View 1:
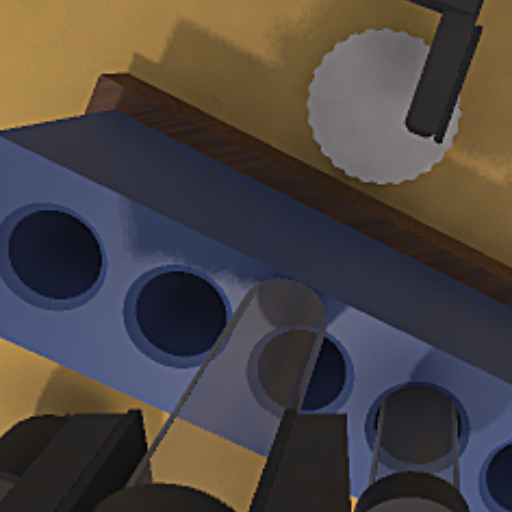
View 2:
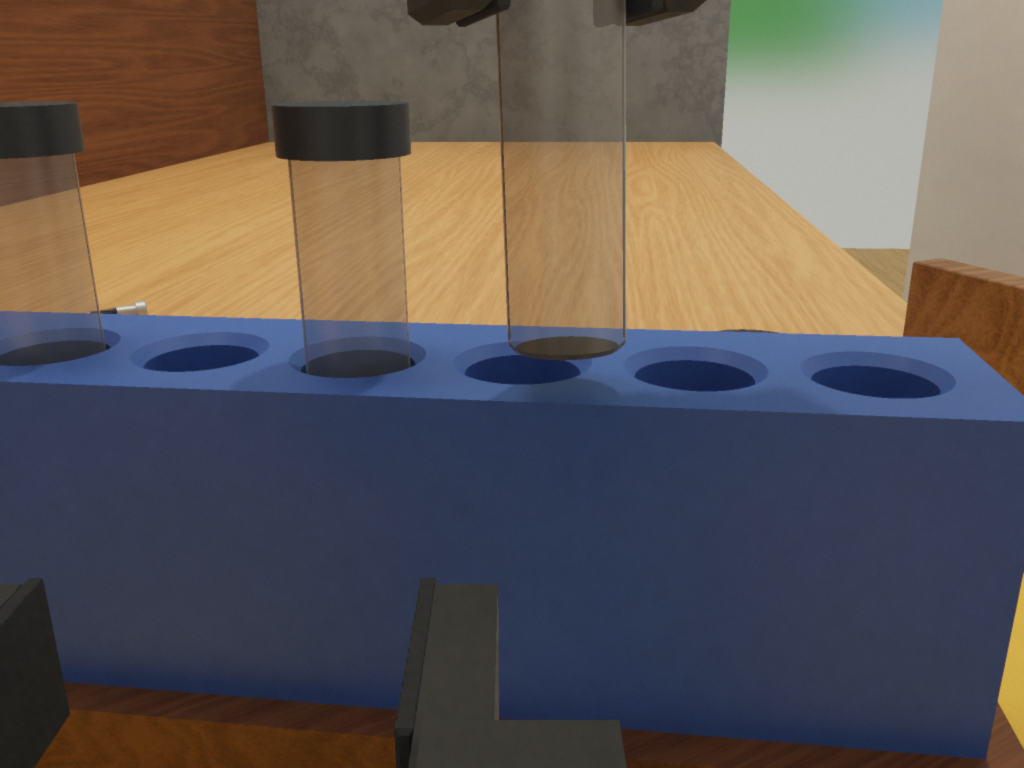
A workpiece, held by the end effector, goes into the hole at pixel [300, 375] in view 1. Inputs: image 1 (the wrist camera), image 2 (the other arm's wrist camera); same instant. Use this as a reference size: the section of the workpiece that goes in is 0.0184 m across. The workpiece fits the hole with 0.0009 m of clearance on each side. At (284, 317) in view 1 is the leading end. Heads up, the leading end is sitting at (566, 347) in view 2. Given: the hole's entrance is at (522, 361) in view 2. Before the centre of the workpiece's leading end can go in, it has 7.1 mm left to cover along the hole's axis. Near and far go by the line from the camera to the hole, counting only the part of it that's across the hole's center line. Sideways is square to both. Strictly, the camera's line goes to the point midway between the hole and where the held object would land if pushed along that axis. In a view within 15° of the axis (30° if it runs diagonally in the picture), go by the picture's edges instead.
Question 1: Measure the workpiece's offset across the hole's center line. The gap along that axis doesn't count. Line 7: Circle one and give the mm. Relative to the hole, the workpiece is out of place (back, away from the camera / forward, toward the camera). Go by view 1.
Forward, toward the camera, 14.0 mm
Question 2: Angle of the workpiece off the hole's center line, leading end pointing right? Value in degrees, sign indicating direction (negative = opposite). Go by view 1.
-2
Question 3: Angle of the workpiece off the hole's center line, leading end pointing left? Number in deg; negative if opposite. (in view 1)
2
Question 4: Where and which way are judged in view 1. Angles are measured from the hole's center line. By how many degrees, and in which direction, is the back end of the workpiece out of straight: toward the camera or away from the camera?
4°, away from the camera
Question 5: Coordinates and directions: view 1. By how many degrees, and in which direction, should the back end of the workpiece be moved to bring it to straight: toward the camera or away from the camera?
4°, toward the camera
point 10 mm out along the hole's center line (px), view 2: (522, 305)
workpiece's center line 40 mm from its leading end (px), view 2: (561, 77)
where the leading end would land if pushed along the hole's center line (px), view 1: (290, 305)
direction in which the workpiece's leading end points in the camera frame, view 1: [0.00, -0.34, 0.94]
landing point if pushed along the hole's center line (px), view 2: (566, 390)
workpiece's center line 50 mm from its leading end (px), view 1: (216, 462)
